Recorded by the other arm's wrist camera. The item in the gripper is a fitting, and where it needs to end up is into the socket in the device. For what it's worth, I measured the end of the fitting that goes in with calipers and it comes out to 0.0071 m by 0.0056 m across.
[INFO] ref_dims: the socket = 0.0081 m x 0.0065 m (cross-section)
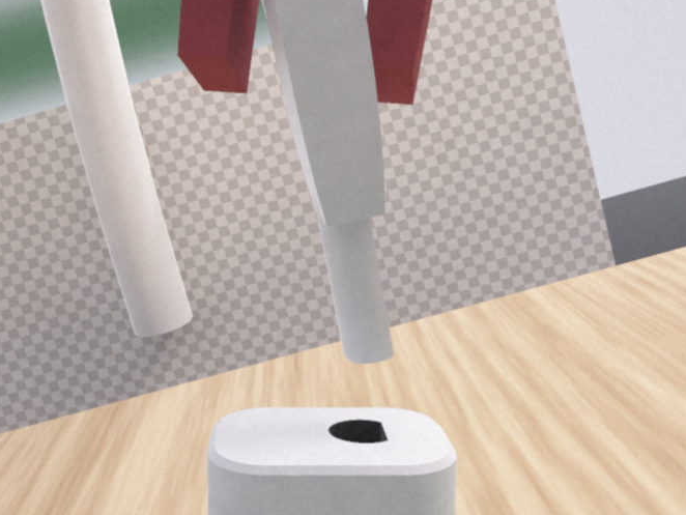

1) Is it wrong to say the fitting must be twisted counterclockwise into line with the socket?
Yes
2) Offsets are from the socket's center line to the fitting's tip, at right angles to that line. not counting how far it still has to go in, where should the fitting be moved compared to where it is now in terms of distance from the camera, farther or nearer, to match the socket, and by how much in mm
nearer, 0.9 mm
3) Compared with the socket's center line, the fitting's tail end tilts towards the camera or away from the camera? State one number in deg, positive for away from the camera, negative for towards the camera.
-10
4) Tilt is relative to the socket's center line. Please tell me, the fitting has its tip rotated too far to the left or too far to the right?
Too far to the right.
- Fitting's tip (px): (372, 350)
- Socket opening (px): (362, 430)
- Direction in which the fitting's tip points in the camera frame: [0.19, 0.95, 0.24]
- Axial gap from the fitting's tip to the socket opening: 9.6 mm
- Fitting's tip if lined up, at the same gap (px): (363, 352)
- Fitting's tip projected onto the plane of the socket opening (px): (371, 428)
